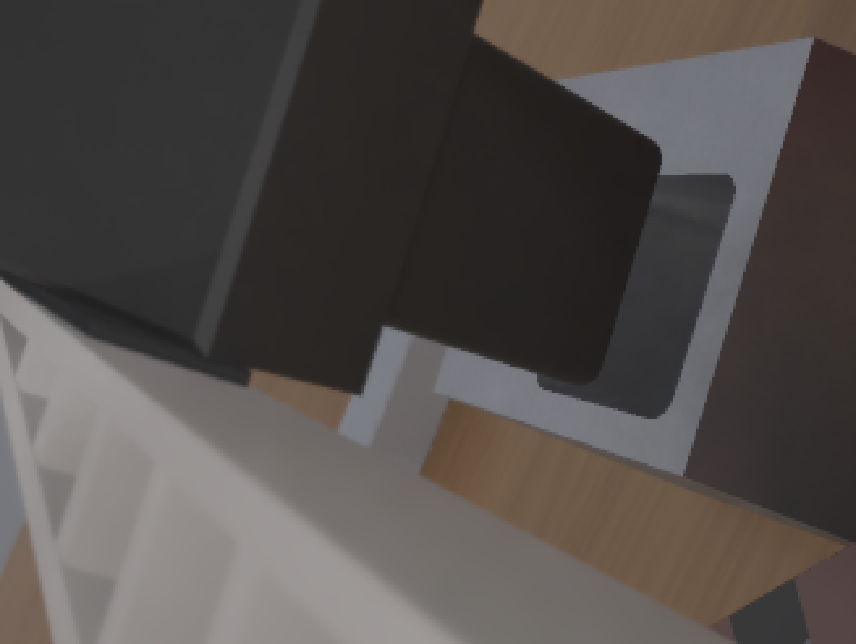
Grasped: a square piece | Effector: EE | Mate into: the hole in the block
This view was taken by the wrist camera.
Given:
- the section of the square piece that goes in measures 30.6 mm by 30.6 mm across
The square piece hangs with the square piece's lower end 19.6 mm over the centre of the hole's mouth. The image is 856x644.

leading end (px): (514, 235)
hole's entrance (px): (627, 287)
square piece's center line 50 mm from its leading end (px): (264, 126)
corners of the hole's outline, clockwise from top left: (597, 177), (741, 173), (665, 424), (530, 385)
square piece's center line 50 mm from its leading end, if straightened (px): (147, 88)
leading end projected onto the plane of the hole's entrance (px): (653, 290)
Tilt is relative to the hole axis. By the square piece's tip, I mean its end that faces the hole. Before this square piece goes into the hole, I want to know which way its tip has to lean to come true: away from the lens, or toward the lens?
Toward the lens
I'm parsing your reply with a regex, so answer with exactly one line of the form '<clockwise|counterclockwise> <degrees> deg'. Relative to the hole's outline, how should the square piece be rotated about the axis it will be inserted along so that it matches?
counterclockwise 2 deg
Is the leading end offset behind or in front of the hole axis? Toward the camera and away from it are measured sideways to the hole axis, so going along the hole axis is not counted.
in front
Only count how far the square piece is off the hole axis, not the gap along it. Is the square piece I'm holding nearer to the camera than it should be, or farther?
It's nearer than it should be.
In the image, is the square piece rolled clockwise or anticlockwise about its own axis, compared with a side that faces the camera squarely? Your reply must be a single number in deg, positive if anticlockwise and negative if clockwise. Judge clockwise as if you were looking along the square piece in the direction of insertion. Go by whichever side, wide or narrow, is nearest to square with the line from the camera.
8
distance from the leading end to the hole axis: 0.005 m
